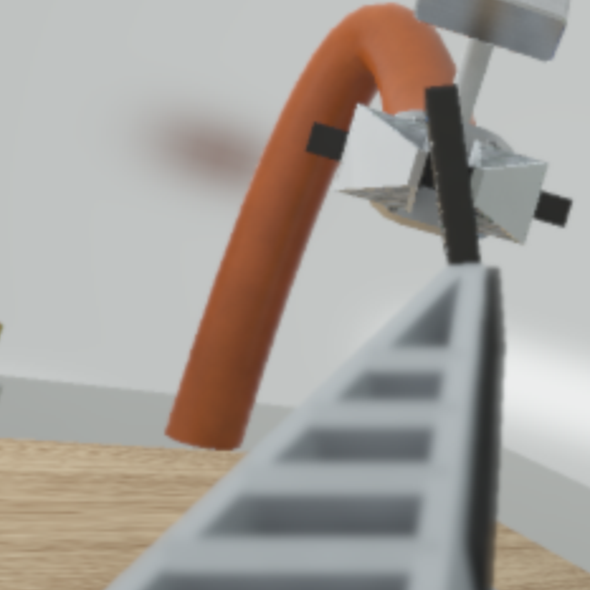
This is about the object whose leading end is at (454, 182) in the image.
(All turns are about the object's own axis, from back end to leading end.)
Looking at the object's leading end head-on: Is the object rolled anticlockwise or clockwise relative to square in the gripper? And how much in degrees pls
Anticlockwise, 24.3 degrees

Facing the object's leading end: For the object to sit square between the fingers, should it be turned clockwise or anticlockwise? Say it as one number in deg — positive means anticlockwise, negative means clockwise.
-24.3

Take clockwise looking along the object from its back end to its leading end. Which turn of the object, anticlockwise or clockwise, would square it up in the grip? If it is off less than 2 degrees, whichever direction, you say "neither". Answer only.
Anticlockwise
